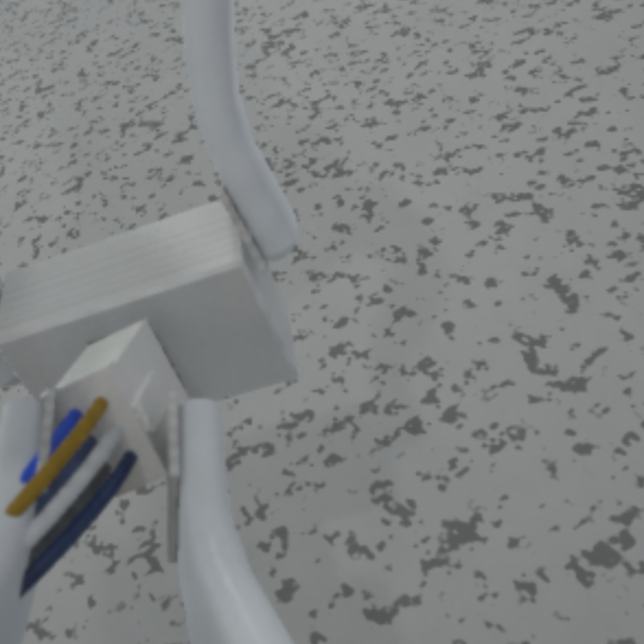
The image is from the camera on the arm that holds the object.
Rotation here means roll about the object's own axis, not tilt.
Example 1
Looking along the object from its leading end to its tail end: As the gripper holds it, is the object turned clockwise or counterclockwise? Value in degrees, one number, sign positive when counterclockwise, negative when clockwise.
-29
